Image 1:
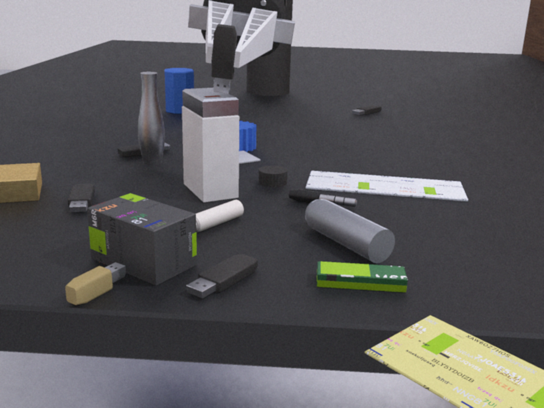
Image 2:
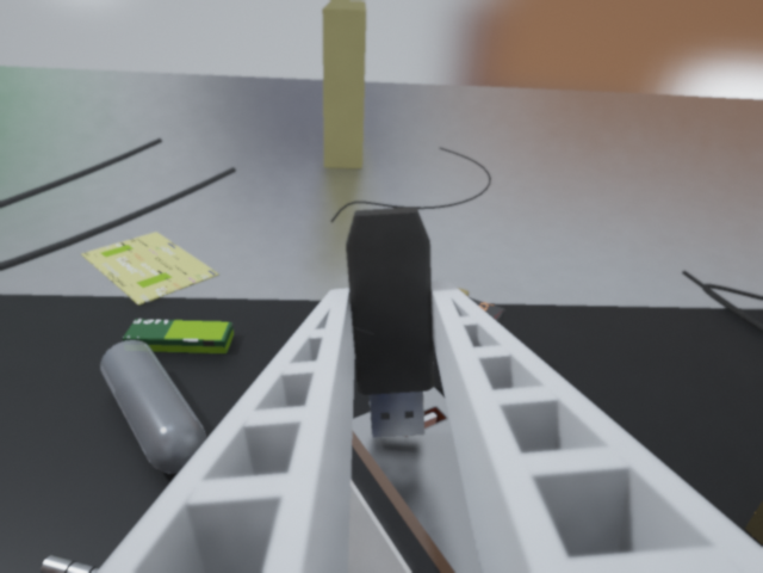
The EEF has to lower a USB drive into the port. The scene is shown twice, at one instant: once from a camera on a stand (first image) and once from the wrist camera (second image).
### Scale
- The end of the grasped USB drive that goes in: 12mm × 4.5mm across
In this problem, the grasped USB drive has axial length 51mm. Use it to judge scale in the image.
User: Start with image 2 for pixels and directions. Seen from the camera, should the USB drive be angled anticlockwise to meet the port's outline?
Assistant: Yes
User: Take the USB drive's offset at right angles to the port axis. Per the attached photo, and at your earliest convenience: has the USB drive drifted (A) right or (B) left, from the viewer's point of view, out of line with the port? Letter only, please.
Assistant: B
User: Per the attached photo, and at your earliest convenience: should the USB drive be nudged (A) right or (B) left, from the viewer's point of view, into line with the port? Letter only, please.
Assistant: A
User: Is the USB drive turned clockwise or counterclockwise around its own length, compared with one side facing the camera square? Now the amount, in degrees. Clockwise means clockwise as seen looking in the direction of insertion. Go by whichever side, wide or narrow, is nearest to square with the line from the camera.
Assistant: counterclockwise, 1 degree
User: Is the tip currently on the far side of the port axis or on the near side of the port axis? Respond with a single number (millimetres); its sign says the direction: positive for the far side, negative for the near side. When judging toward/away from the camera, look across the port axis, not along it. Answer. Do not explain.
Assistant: -6.8
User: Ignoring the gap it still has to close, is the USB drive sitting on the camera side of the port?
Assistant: Yes
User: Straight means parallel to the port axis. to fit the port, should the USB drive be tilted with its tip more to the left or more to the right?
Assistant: left
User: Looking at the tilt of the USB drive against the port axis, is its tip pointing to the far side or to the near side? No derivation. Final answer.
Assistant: near side
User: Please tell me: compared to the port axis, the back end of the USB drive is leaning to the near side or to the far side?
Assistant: far side
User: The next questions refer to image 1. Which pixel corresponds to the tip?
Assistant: x=221, y=91
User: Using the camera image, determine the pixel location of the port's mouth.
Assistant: x=212, y=96
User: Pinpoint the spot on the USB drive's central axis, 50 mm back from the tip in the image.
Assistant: x=225, y=27
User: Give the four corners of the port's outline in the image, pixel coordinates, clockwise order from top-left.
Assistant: x=203, y=96, x=218, y=95, x=220, y=96, x=205, y=97
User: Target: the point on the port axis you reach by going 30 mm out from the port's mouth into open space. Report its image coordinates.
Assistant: x=212, y=56
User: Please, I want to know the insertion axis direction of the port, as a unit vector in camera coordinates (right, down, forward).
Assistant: [-0.03, 0.94, 0.35]
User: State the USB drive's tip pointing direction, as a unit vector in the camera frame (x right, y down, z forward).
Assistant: [-0.11, 0.84, 0.53]
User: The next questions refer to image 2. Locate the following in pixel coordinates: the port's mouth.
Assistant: x=421, y=421
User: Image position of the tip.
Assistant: x=397, y=431
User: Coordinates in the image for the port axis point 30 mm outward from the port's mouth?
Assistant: x=433, y=318
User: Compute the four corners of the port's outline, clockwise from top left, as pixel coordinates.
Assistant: x=394, y=423, x=436, y=406, x=447, y=418, x=405, y=437
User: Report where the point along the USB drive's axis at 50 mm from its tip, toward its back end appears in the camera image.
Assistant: x=386, y=215
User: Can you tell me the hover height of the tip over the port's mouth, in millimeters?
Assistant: 2.8 mm
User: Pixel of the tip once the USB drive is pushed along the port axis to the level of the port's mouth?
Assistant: x=397, y=439
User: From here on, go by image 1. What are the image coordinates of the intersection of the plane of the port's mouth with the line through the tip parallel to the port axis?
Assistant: x=221, y=95
